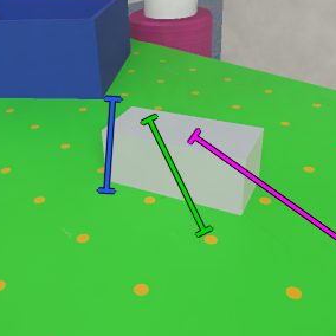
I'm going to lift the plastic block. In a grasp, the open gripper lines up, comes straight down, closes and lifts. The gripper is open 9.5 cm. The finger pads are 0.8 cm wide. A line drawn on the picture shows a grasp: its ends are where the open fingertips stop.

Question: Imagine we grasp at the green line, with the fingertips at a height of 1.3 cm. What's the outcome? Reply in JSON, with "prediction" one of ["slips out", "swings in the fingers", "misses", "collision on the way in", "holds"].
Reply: {"prediction": "holds"}
